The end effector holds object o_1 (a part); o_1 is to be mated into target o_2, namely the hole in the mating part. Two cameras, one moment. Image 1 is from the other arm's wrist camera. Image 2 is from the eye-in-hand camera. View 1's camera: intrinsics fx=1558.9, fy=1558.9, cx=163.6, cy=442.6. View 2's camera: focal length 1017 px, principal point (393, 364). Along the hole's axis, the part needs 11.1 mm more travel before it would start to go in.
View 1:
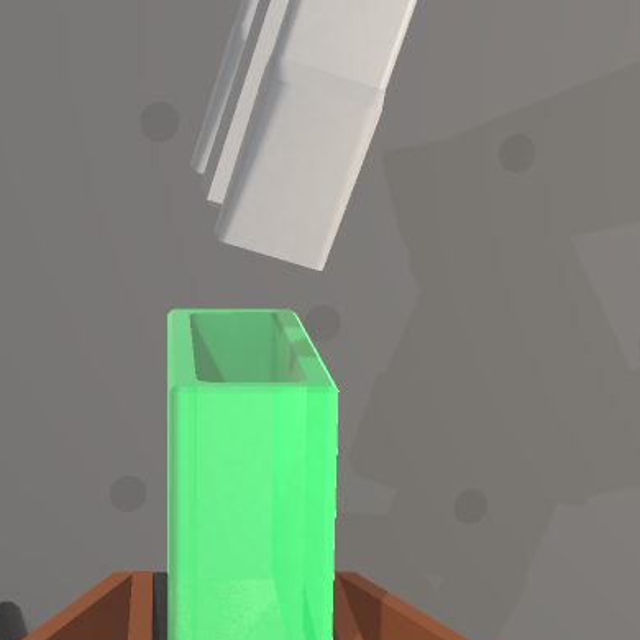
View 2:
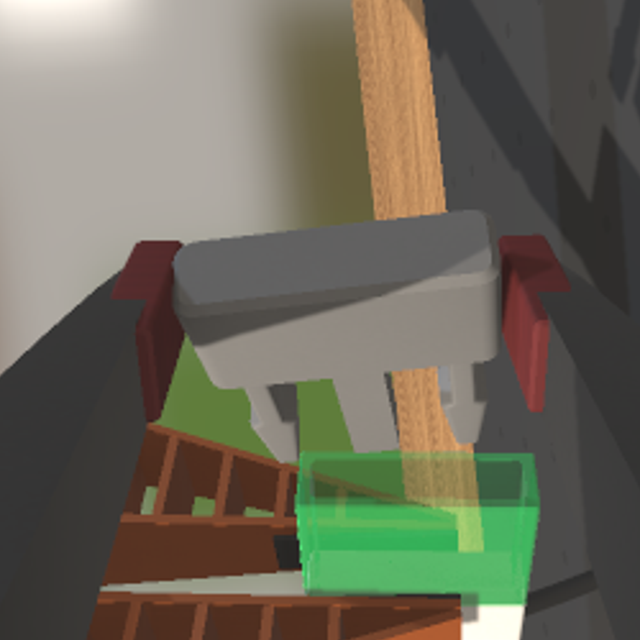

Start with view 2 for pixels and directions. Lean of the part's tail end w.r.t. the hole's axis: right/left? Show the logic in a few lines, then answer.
Leading end at (376, 430)
30 mm back along its center line: (349, 322)
If it were straight, that would be at (373, 269)
The difference has a component of 22.9 px left
At about 7.9 px/mm, that's 22.9 / 7.9 = 2.9 mm
Its tail end leans asin(2.9 / 30) = 6° that way, so its leading end points right
=> left
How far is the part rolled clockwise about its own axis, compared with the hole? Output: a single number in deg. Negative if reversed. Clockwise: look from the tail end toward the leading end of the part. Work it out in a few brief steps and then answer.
Across its leading end, its midline runs from (277, 440) to (476, 419)
Matched to the hole, that would run from (277, 434) to (476, 425)
So it's rolled about 4° counterclockwise
=> -4
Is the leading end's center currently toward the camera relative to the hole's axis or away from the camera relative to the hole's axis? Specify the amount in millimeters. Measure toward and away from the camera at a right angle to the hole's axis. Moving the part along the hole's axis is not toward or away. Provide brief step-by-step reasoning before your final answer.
View 2: leading end at (376, 430), hole at (417, 478)
View 1: leading end at (249, 211), hole at (241, 342)
Let g be the gap along the axis, d the offset away from view 2's camera, and s the offset to the right in view 2
s ≈ -6.3 mm
In view 2 it looks 7.0 mm out along the axis: 0.66 g + 0.75 d + 0.02 s = 7.0
In view 1 it looks 9.9 mm out along the axis: 0.99 g - 0.01 d + 0.17 s = 9.9
Solving: g = 11.1 mm, d = -0.2 mm
=> toward, 0.2 mm
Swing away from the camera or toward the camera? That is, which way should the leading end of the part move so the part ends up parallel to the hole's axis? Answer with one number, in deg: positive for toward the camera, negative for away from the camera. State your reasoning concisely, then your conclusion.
If it were straight, the part would be seen about 44° from end-on
It's seen about 27° from end-on
Its tail end leans 44 - 27 = 17° toward the camera, so its leading end points away from the camera
=> 17
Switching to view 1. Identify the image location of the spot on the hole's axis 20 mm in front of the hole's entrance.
(244, 90)
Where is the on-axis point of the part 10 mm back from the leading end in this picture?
(291, 82)
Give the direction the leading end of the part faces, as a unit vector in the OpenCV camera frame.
[-0.30, 0.90, 0.31]
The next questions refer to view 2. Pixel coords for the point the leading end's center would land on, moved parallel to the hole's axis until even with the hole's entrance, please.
(377, 479)
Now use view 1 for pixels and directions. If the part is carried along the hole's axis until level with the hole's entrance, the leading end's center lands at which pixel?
(247, 356)
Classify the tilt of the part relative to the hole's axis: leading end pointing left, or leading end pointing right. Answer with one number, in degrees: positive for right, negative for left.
-18
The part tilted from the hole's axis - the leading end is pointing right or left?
left
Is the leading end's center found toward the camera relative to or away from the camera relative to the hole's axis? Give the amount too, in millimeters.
toward, 6.3 mm
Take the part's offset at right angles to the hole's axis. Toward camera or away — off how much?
6.3 mm toward the camera.
